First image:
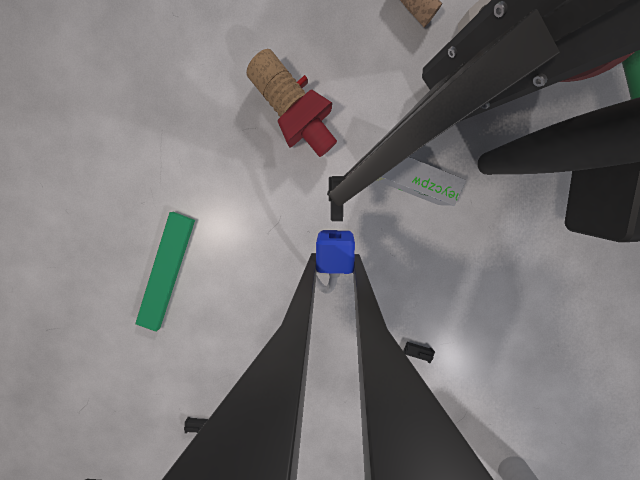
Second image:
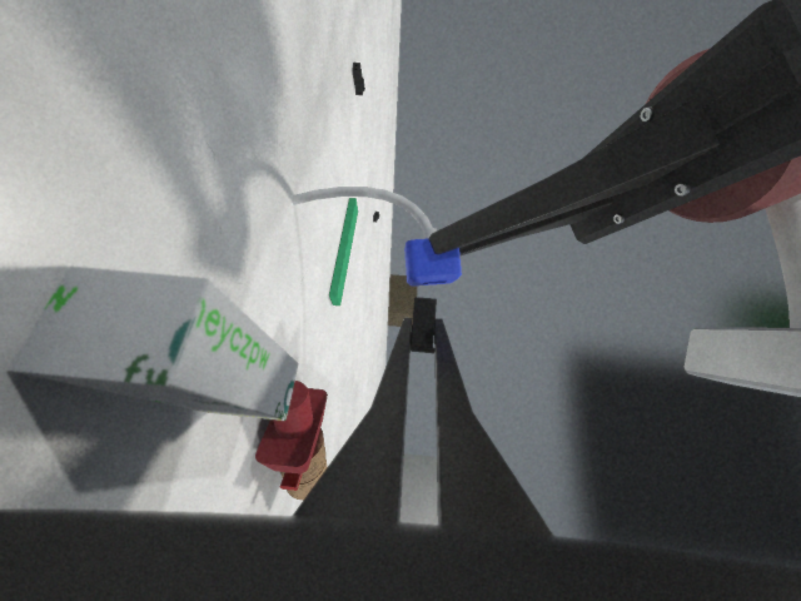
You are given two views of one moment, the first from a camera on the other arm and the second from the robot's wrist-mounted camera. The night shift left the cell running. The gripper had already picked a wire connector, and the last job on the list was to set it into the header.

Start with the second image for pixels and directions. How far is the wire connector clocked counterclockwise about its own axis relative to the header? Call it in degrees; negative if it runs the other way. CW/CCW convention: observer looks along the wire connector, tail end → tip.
6
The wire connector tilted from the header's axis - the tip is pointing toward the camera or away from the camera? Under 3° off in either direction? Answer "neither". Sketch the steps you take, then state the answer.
If it were straight, the wire connector would be seen about 86° from end-on
It's seen about 85° from end-on
Its tail end leans 86 - 85 = 1° toward the camera, so its tip points away from the camera
Answer: neither
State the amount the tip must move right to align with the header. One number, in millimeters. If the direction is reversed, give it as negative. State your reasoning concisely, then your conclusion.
Tip at [425, 298], header at [435, 282]
Gap along the axis ≈ 6.3 mm
Pushed straight in, it lands at [424, 283]
Its miss has a component of 10.7 px left
Scale that way ≈ 2.45 px/mm
Offset = 10.7 / 2.45 = 4.4 mm
Answer: 4.4
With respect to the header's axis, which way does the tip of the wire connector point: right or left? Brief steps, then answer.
Tip at [425, 298]
20 mm back along its center line: [421, 347]
If it were straight, that would be at [429, 347]
The difference has a component of 8.2 px left
At about 2.49 px/mm, that's 8.2 / 2.49 = 3.3 mm
Its tail end leans asin(3.3 / 20) = 9° that way, so its tip points right
Answer: right
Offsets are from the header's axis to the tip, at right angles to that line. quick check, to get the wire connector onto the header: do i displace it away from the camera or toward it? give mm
away from the camera, 1.2 mm
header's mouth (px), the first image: [335, 235]
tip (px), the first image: [336, 220]
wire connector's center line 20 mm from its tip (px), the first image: [337, 180]
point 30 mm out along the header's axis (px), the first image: [336, 173]
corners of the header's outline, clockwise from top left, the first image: [329, 232], [341, 232], [341, 238], [328, 238]
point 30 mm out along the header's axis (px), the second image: [441, 356]
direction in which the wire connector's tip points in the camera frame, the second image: [0.09, -0.99, 0.08]
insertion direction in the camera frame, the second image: [-0.08, -0.99, 0.08]
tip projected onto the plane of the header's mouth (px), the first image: [336, 232]
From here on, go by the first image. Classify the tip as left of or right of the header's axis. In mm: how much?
right, 0.6 mm
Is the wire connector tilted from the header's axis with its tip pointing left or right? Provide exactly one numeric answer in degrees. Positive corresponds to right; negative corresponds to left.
0
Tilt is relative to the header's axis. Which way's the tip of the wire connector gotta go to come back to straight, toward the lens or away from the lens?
Away
